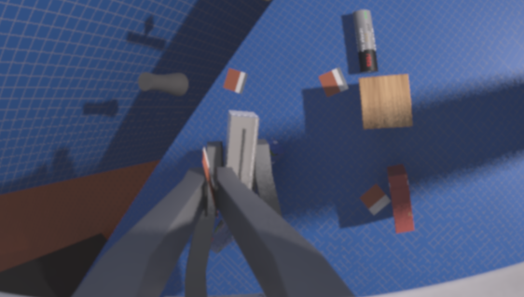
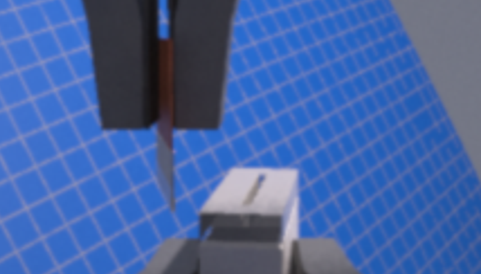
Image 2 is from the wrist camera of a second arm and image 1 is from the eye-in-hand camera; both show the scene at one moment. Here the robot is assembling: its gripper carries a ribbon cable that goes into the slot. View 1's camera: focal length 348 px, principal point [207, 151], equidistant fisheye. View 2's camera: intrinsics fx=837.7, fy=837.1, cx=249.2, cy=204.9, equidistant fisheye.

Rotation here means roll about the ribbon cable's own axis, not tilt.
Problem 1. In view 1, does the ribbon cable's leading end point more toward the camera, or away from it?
away
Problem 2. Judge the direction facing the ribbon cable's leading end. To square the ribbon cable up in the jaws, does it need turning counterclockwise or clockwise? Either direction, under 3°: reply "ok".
counterclockwise
